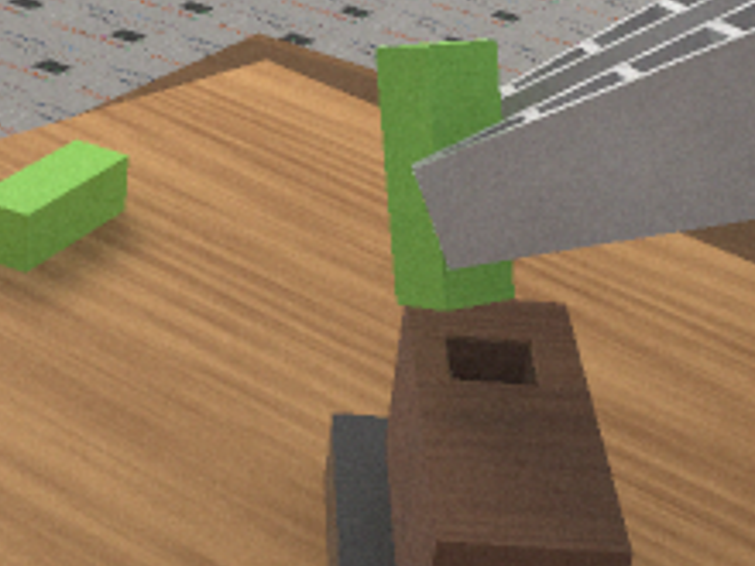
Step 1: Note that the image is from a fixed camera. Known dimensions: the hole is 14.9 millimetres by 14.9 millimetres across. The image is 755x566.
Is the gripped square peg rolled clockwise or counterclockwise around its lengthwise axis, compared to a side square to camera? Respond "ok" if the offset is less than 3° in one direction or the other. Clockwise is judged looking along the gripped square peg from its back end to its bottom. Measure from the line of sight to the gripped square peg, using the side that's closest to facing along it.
Counterclockwise

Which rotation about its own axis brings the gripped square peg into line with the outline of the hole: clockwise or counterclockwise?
Clockwise

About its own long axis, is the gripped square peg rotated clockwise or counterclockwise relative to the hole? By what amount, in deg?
Counterclockwise, 32°

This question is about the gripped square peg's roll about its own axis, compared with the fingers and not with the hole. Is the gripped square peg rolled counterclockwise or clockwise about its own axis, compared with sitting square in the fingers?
Counterclockwise

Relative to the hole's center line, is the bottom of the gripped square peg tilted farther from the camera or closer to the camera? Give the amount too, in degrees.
Closer, 17°

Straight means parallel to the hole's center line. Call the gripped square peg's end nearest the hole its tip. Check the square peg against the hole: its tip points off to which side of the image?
Right

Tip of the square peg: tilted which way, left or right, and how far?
13° to the right

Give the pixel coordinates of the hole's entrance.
[492, 359]

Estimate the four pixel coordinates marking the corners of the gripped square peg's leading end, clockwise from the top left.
[396, 304], [464, 291], [514, 298], [446, 311]

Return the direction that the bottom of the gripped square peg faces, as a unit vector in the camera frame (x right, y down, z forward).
[0.07, 0.98, 0.20]

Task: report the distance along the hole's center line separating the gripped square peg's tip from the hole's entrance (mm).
11.6 mm

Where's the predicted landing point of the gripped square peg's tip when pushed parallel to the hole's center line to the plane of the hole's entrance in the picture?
[446, 361]
